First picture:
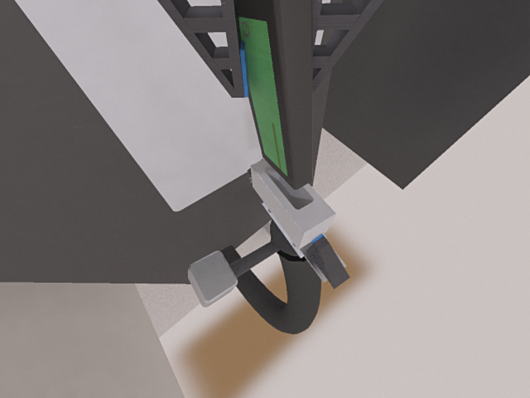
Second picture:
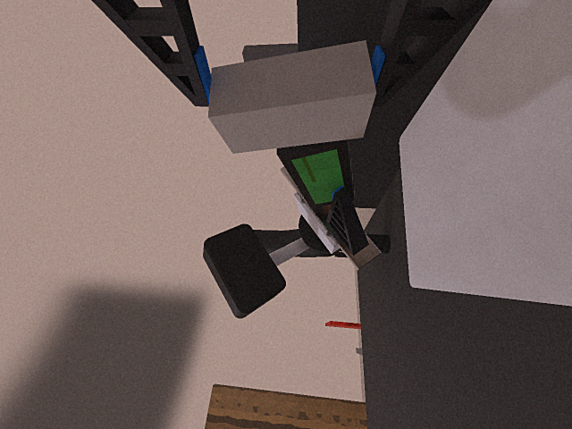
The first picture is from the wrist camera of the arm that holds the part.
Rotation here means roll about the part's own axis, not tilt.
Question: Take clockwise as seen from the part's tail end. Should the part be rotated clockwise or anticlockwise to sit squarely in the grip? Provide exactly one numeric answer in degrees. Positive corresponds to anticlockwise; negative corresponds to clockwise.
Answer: -30

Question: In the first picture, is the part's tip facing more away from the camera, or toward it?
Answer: Away

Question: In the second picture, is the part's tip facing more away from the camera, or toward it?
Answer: Toward

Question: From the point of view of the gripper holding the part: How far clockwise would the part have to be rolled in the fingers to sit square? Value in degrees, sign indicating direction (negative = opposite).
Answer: 30
